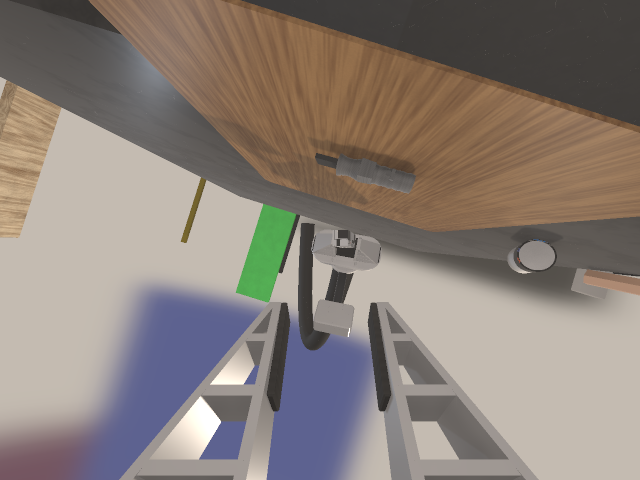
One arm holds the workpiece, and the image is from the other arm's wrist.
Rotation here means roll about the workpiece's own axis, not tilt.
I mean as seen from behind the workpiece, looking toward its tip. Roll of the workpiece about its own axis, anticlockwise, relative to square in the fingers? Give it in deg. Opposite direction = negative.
-10
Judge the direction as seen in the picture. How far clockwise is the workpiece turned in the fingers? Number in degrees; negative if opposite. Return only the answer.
-10
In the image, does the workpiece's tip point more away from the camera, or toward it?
toward
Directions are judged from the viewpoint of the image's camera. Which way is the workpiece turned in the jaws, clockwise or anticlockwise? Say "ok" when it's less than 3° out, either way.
anticlockwise
